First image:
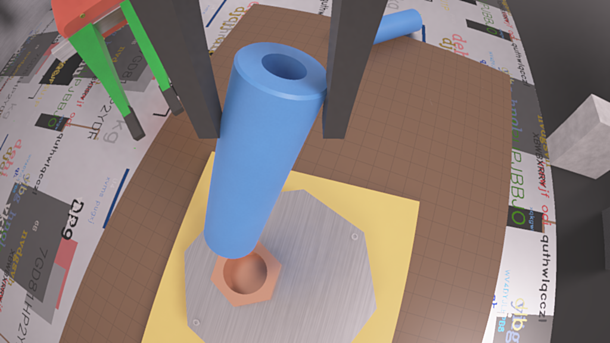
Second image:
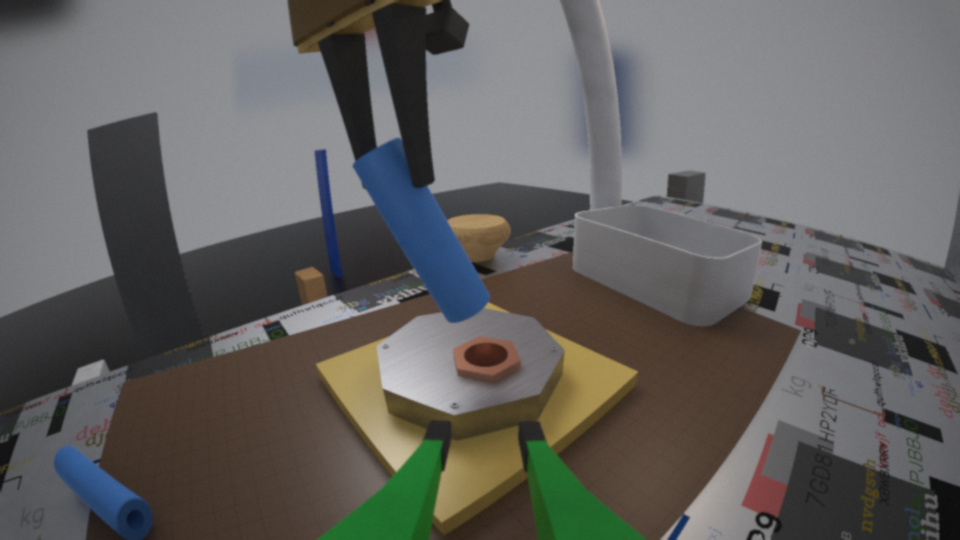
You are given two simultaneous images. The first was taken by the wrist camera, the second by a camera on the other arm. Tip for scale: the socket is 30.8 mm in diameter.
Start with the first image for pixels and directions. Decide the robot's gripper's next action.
Swing the gripped tube's tail end 20.7 degrees left and 14.6 degrees toward the bottom of the picture, pivoting on its tip. Shift the gripped tube 1 mm left and 16 mm toward the bottom of the picture. Then push it straight in.
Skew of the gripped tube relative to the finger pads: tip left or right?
left
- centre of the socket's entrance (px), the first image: (244, 272)
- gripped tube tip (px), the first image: (230, 233)
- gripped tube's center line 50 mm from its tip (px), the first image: (246, 179)
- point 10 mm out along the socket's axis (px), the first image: (241, 270)
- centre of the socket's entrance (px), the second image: (485, 354)
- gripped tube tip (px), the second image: (468, 307)
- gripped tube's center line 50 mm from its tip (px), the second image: (426, 237)
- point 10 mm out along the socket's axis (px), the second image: (485, 342)
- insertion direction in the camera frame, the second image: [0.04, 0.93, 0.36]
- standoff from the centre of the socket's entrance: 44 mm
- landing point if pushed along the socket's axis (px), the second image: (471, 365)
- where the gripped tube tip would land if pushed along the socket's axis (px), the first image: (247, 248)
